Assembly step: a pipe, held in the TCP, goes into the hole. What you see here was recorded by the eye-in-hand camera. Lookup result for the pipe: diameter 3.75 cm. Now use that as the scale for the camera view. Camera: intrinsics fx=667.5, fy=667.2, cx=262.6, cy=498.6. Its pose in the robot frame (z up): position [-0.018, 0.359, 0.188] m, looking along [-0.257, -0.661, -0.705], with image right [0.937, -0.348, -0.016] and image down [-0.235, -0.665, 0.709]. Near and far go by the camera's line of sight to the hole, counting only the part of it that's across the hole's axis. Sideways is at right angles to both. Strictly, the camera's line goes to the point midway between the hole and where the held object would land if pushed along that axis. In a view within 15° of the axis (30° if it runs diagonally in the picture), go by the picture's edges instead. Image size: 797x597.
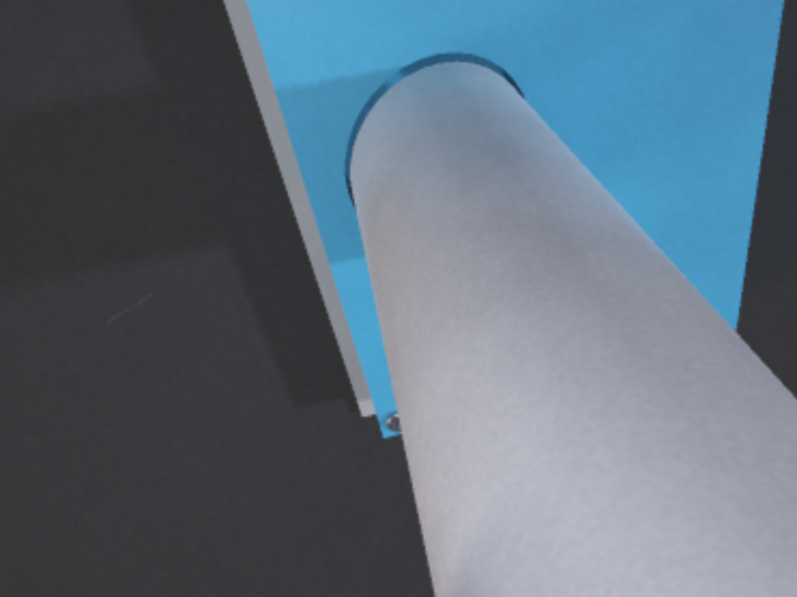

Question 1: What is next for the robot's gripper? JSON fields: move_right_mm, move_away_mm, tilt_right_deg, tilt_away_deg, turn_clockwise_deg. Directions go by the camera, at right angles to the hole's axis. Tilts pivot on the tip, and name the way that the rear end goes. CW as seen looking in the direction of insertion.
{"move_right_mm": 0.0, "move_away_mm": 0.0, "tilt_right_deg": 0, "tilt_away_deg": 0, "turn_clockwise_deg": 0}

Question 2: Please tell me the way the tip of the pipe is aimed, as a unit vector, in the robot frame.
[0.00, 0.00, -1.00]

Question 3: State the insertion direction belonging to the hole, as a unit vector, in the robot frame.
[0.00, 0.00, -1.00]

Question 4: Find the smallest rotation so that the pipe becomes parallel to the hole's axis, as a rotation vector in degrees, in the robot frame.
[0, 0, 0]
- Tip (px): (438, 164)
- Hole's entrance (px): (436, 159)
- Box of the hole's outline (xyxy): [345, 52, 531, 248]
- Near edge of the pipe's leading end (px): (399, 81)
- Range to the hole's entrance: 16.6 cm
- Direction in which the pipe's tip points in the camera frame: [0.02, -0.71, 0.71]
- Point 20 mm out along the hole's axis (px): (453, 195)
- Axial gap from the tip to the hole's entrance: 3 mm
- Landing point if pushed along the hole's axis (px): (436, 159)
